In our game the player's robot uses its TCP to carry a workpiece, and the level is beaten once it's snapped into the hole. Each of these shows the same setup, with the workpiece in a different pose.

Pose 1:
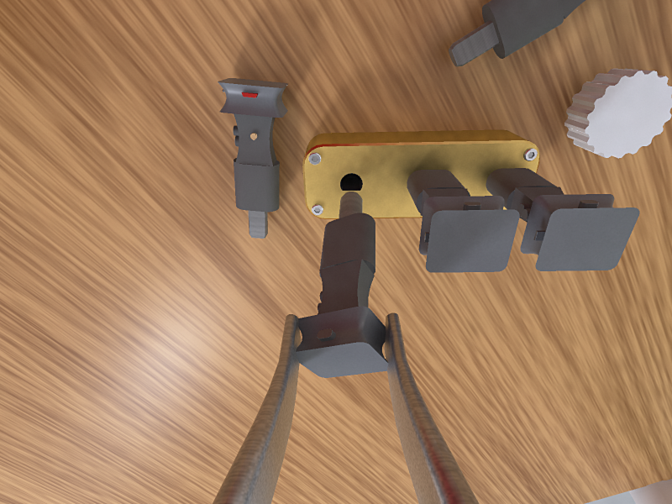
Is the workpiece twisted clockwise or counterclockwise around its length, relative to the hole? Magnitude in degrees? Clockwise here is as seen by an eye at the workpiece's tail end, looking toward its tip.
Counterclockwise, 26°
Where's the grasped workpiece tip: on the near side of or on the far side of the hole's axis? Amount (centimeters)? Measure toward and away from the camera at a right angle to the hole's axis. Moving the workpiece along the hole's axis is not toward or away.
Far side, 0.30 cm
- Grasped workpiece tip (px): x=351, y=198
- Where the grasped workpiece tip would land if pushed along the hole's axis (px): x=351, y=190

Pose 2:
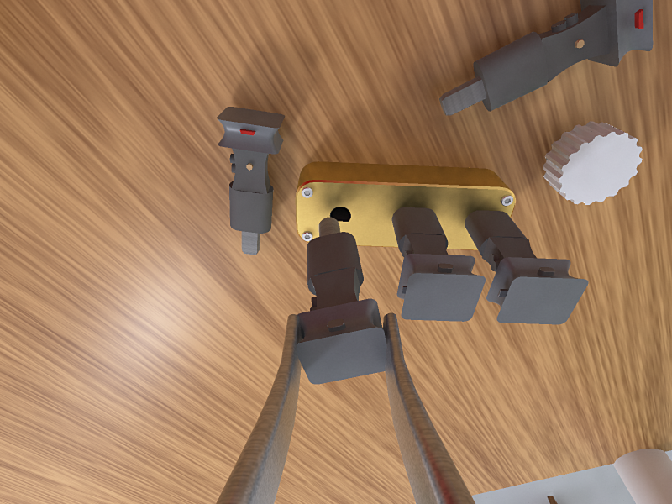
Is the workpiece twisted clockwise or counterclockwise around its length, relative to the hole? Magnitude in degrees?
Counterclockwise, 15°
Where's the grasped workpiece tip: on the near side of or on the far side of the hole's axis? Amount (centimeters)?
0.00 cm
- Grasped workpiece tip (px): x=328, y=224
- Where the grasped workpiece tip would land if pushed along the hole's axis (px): x=329, y=215

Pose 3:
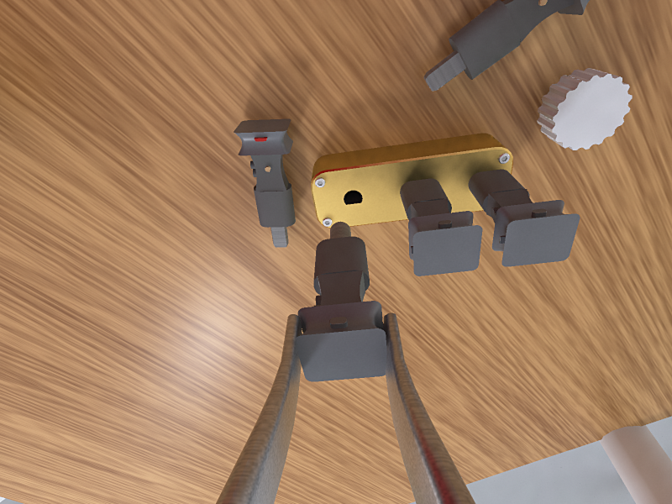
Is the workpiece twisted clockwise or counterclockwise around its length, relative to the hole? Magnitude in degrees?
Clockwise, 1°
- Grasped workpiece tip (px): x=340, y=228
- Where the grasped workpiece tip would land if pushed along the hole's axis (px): x=340, y=199

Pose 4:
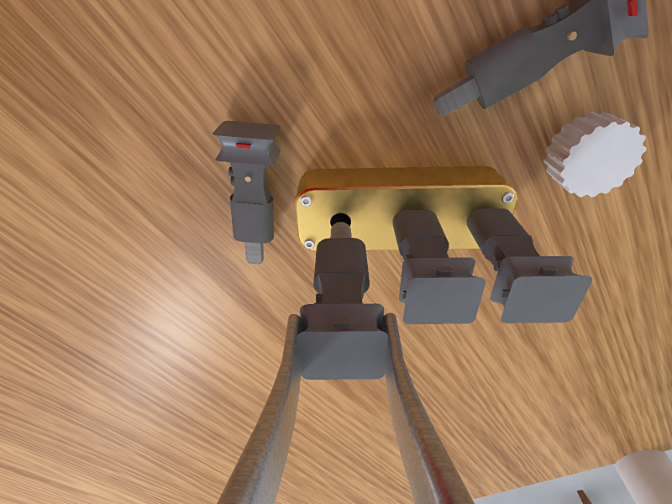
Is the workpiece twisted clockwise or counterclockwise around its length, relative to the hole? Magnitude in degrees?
0°
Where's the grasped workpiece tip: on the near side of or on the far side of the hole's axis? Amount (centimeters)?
0.00 cm
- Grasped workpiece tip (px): x=340, y=229
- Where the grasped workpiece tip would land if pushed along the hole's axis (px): x=340, y=222

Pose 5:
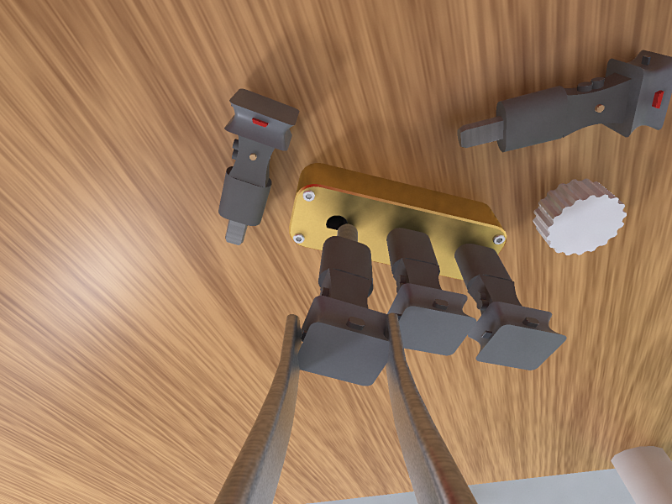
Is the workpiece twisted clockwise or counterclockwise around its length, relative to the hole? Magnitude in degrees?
Clockwise, 5°
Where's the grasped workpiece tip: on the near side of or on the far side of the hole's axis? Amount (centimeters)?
Far side, 0.23 cm
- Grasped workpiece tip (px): x=347, y=230
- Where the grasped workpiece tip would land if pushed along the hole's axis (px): x=347, y=228

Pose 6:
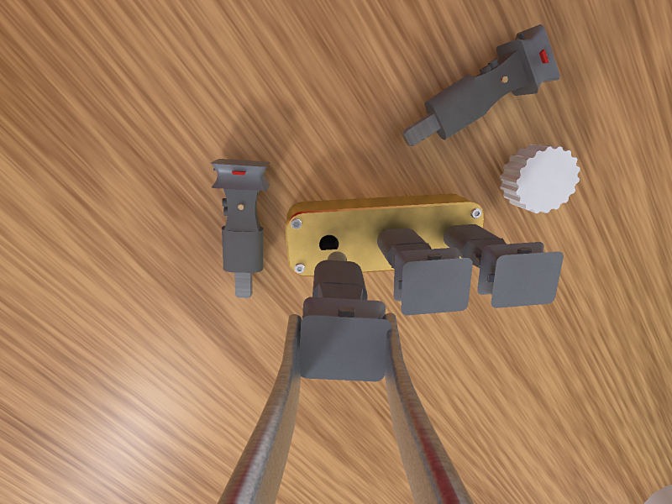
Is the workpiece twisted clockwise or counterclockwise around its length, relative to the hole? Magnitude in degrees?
Clockwise, 6°
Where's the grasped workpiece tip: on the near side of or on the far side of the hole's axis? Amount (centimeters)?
Far side, 0.46 cm
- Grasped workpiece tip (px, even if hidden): x=336, y=259
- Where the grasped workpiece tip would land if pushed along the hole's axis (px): x=334, y=251

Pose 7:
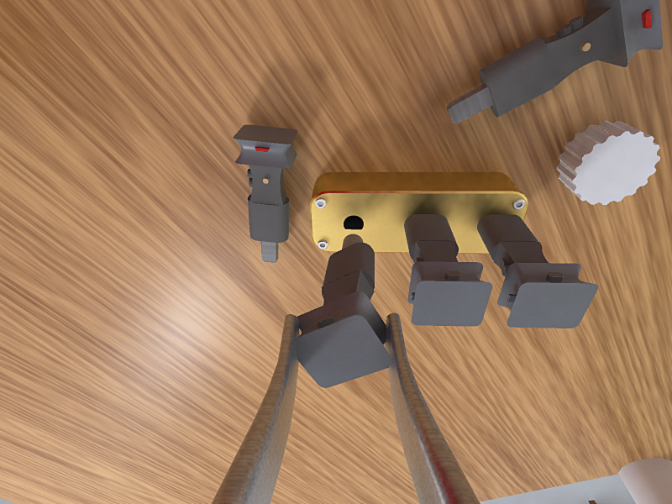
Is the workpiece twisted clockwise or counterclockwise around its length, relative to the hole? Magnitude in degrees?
Counterclockwise, 30°
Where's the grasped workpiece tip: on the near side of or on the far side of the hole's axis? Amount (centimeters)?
Far side, 0.26 cm
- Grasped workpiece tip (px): x=353, y=241
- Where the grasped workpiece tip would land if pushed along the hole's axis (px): x=353, y=228

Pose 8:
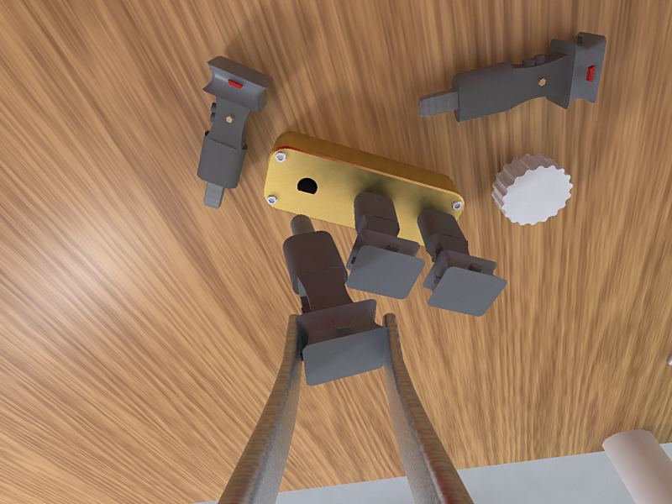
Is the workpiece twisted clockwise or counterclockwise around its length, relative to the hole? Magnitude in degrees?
Counterclockwise, 17°
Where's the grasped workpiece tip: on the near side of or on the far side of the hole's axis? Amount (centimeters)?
Far side, 0.44 cm
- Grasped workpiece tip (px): x=299, y=221
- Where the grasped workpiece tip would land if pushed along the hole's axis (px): x=304, y=194
